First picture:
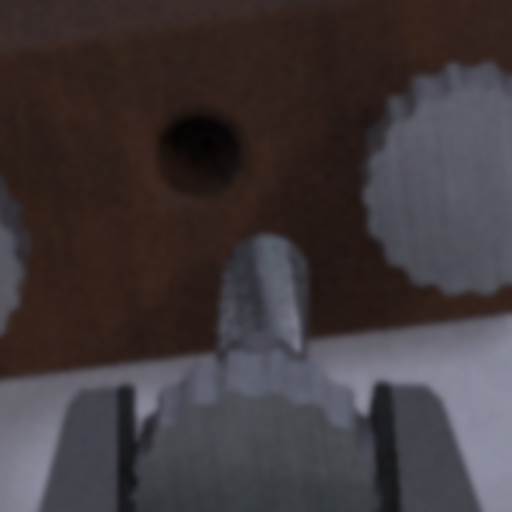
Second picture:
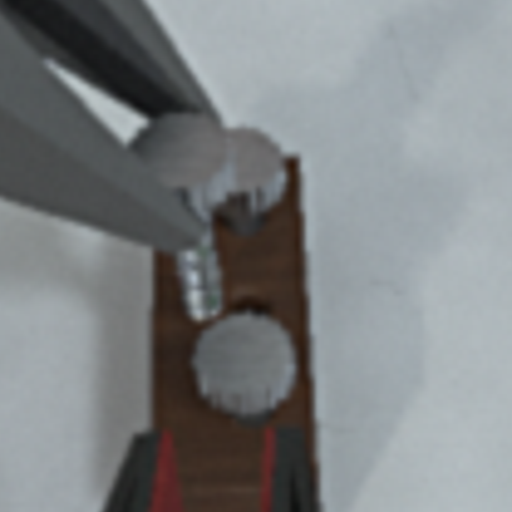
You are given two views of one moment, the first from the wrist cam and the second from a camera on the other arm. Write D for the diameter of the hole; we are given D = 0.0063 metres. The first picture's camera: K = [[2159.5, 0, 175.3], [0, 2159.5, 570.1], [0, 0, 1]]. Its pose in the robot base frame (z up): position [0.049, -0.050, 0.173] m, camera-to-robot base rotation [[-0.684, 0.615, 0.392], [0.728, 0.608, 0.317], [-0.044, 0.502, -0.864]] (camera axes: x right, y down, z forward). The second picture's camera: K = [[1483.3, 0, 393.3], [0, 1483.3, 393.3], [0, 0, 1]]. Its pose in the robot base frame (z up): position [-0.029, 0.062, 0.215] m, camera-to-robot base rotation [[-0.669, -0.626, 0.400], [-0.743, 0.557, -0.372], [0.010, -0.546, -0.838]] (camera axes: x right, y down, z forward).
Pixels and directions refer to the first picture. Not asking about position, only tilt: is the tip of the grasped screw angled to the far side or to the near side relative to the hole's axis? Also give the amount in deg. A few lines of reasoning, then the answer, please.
Tip at (265, 272)
30 mm back along its center line: (256, 467)
If it were straight, that would be at (261, 467)
The difference has a component of 0.3 px to the far side
At about 15.08 px/mm, that's 0.3 / 15.08 = 0.0 mm
Its back end leans asin(0.0 / 30) = 0° that way
=> 0°

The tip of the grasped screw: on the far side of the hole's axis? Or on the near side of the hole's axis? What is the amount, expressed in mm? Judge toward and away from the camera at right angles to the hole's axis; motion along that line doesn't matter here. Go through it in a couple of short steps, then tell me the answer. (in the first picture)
The first picture: tip at (265, 272), hole at (198, 161)
The second picture: tip at (203, 303), hole at (247, 307)
Let g be the gap along the axis, d the offset away from the first picture's camera, and s the offset to the right in the first picture
s ≈ 5.3 mm
In the first picture it looks 7.3 mm out along the axis: 0.33 g + 0.94 d - 0.05 s = 7.3
In the second picture it looks 1.4 mm out along the axis: 0.6 g + 0.22 d - 0.77 s = 1.4
Solving: g = 7.1 mm, d = 5.6 mm
=> 5.6 mm to the far side

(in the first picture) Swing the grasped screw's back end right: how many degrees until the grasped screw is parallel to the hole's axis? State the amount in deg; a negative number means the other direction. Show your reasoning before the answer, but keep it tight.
Tip at (265, 272)
30 mm back along its center line: (256, 467)
If it were straight, that would be at (261, 467)
The difference has a component of 4.8 px left
At about 16.97 px/mm, that's 4.8 / 16.97 = 0.3 mm
Its back end leans asin(0.3 / 30) = 1° that way, so its tip points right
=> 1
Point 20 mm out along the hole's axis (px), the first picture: (187, 266)
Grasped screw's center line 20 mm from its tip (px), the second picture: (190, 219)
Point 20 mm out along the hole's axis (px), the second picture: (237, 227)
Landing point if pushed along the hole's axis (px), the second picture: (207, 330)
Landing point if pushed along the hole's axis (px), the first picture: (265, 235)
